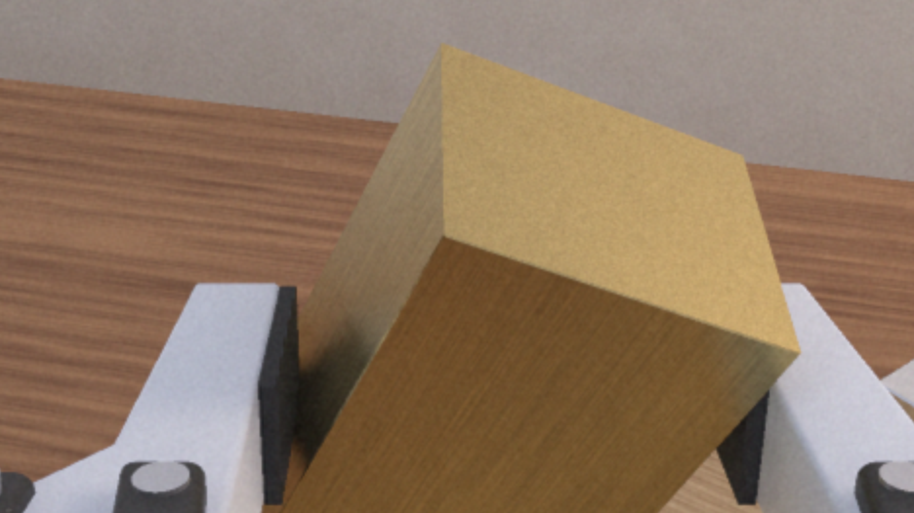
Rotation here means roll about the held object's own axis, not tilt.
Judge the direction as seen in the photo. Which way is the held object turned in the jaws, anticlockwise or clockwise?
clockwise

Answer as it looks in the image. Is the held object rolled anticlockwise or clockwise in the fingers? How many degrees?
23 degrees clockwise

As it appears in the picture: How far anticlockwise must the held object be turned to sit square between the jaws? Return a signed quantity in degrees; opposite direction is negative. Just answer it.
23
